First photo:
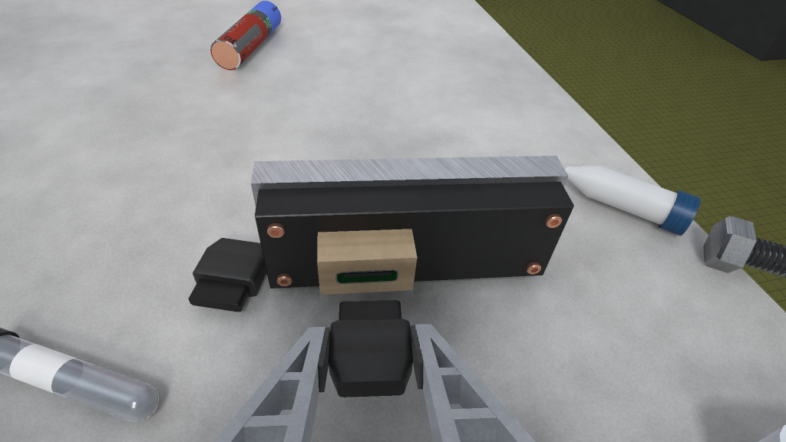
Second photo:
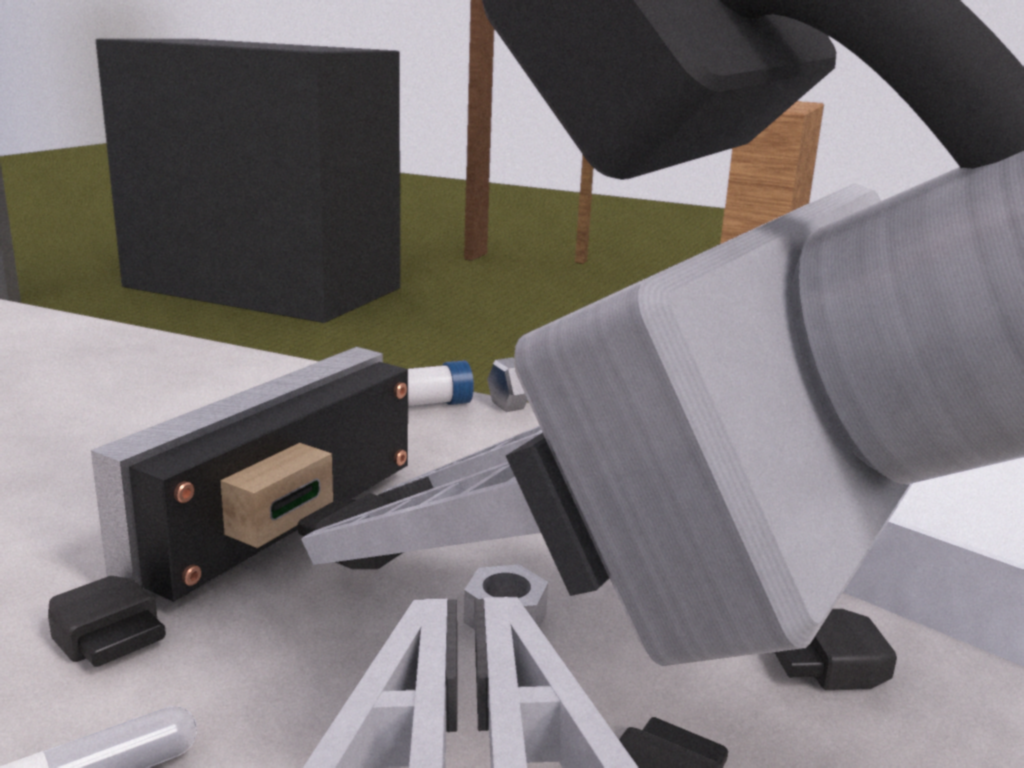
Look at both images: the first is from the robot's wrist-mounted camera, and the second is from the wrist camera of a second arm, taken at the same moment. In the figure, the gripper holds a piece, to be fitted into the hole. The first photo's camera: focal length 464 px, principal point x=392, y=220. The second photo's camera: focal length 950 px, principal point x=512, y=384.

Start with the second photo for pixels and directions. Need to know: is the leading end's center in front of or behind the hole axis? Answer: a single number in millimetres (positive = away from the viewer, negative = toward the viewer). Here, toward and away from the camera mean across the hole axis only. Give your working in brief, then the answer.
The second photo: leading end at x=321, y=514, hole at x=295, y=499
The first photo: leading end at x=370, y=304, hole at x=367, y=276
Let g be the gap along the axis, d the offset away from the second photo's camera, and s the offset downward in the second photo
s ≈ 1.5 mm
In the second photo it looks 7.8 mm out along the axis: 0.78 g + 0.62 d = 7.8
In the first photo it looks 0.1 mm across the axis (right is positive): 0.76 d - 0.65 s = 0.1
Solving: g = 8.9 mm, d = 1.4 mm
Answer: 1.4
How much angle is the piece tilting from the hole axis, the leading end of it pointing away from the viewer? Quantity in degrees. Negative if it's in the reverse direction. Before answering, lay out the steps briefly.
Leading end at x=321, y=514
10 mm back along its center line: x=349, y=525
If it were straight, that would be at x=351, y=525
The difference has a component of 1.5 px toward the viewer
At about 2.22 px/mm, that's 1.5 / 2.22 = 0.7 mm
Its tail end leans asin(0.7 / 10) = 4° that way, so its leading end points away from the viewer
Answer: 4
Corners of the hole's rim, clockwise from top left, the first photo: x=336, y=273, x=397, y=270, x=396, y=280, x=337, y=283
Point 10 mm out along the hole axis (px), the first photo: x=369, y=304
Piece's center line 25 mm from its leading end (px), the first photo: x=371, y=384
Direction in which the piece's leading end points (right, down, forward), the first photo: [-0.05, -0.68, 0.74]
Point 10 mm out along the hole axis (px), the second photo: x=324, y=509
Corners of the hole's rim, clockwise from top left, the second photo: x=270, y=504, x=318, y=478, x=319, y=494, x=271, y=520
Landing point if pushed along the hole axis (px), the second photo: x=296, y=505
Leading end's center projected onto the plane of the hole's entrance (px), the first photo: x=368, y=280
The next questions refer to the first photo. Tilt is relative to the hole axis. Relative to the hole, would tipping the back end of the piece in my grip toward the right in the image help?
Yes
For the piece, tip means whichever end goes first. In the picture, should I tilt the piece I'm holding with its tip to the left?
Yes
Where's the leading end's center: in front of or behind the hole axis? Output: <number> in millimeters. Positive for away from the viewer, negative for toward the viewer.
2.0
